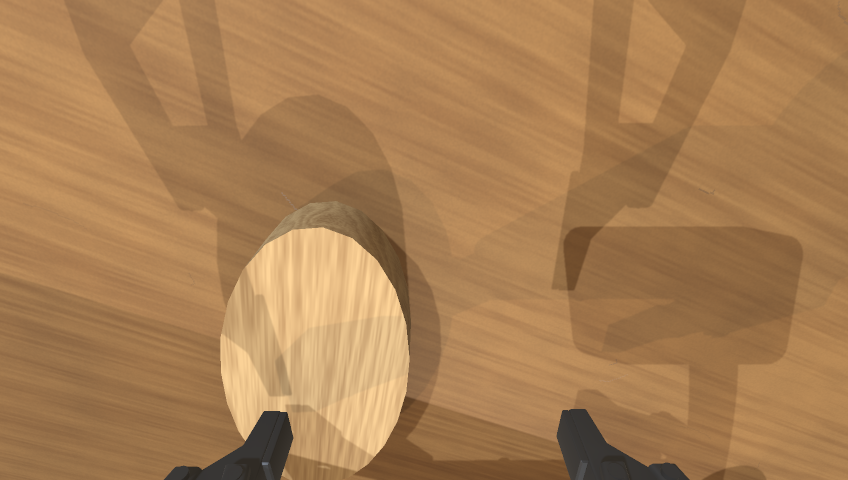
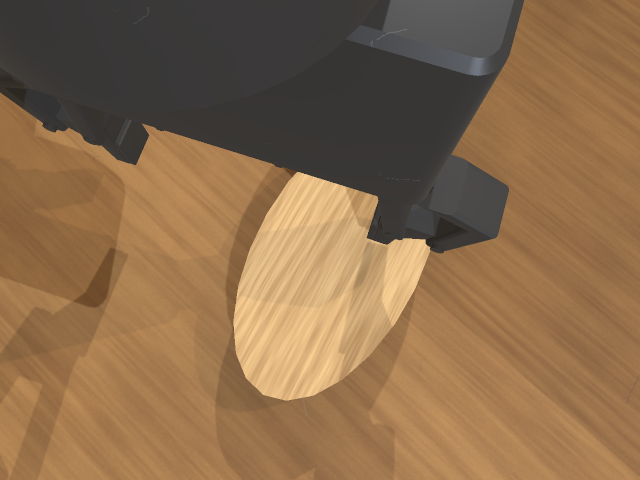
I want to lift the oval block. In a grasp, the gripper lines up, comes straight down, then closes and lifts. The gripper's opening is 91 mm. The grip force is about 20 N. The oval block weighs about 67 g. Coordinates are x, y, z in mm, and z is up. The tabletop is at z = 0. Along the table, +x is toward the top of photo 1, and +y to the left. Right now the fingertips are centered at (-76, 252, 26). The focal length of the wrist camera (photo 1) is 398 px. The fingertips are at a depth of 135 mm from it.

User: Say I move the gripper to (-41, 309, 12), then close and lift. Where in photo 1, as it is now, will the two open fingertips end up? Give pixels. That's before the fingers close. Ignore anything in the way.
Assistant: (116, 314) and (392, 312)

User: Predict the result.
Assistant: A finger hits the oval block on the way in.

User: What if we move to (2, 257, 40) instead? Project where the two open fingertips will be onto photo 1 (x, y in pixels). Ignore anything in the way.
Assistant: (198, 237) and (613, 234)

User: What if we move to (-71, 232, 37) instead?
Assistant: (344, 441) and (636, 439)

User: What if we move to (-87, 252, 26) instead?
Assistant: (295, 445) and (553, 443)

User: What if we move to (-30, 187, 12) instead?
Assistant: (486, 288) and (772, 286)
